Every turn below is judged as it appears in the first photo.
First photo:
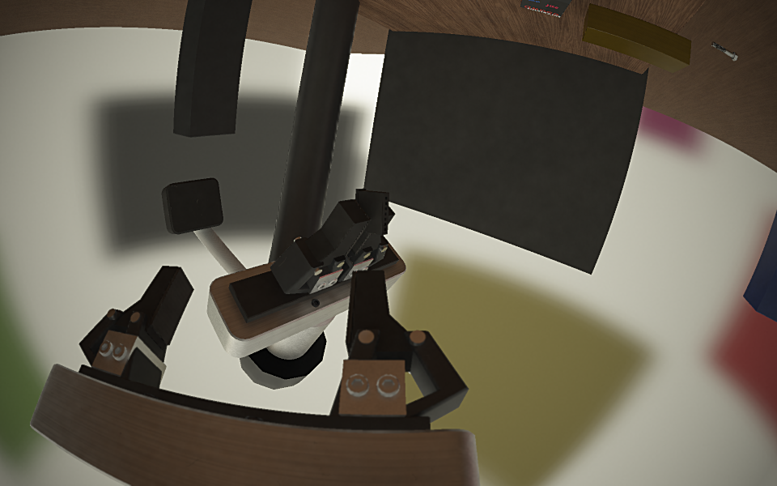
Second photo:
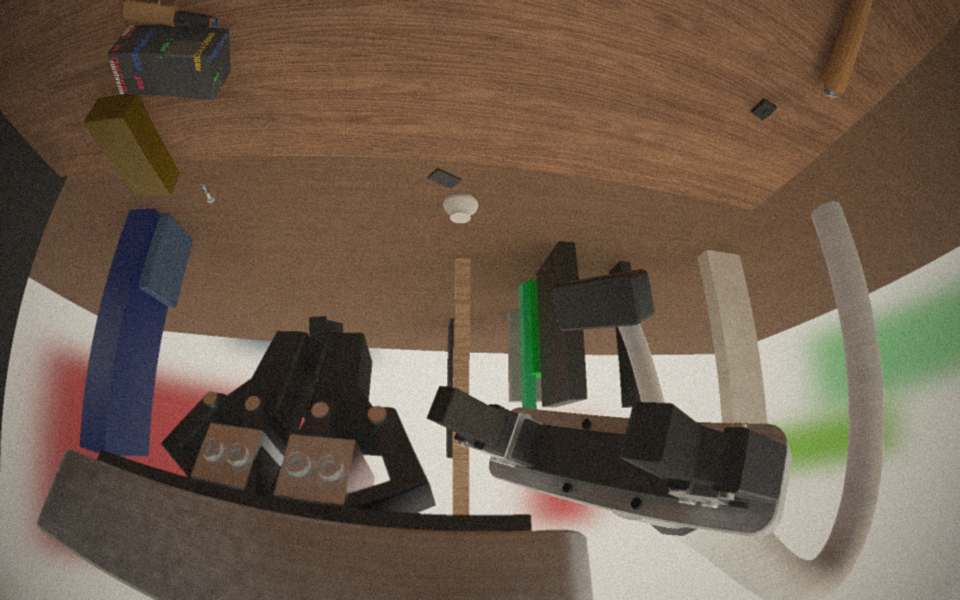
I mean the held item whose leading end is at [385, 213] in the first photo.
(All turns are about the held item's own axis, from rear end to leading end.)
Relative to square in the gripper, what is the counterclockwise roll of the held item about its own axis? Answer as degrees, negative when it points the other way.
-4
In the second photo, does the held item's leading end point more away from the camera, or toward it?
away
